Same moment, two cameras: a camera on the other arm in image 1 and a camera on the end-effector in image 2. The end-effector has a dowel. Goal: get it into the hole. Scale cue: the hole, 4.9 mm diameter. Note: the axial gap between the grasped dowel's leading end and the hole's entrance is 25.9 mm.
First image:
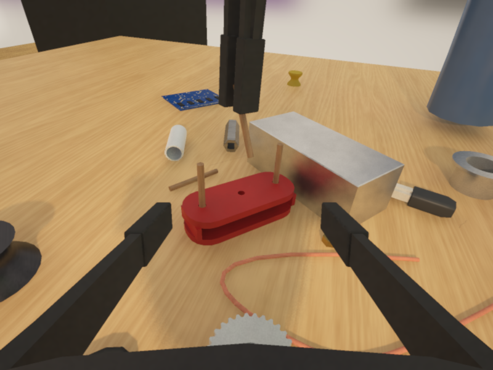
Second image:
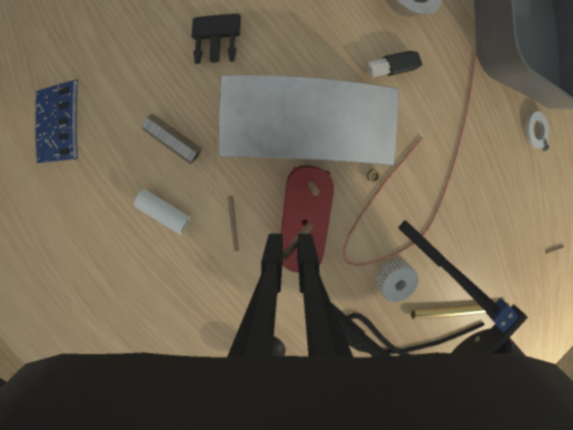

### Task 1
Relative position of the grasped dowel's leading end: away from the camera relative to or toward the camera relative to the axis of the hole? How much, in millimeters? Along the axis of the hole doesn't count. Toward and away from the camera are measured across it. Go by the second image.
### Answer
Toward, 5.7 mm
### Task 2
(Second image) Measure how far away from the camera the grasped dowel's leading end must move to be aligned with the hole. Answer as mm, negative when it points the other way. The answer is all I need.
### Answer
+5.7
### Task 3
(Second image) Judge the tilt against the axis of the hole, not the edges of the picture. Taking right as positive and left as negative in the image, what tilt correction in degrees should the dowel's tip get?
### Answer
-21°
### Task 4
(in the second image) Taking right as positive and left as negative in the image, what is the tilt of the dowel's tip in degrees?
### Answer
21°
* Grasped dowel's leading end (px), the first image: (250, 157)
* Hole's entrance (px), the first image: (241, 192)
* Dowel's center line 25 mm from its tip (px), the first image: (242, 117)
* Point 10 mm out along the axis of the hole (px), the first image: (241, 180)
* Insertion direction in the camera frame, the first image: [-0.05, 0.82, 0.57]
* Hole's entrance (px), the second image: (304, 222)
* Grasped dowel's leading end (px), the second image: (309, 226)
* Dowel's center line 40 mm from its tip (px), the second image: (287, 252)
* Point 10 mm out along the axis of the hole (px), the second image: (306, 227)
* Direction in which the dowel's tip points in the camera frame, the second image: [0.32, -0.29, 0.90]
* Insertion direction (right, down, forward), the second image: [-0.04, -0.29, 0.96]
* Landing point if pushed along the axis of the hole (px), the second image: (305, 214)
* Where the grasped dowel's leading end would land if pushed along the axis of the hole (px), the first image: (248, 190)
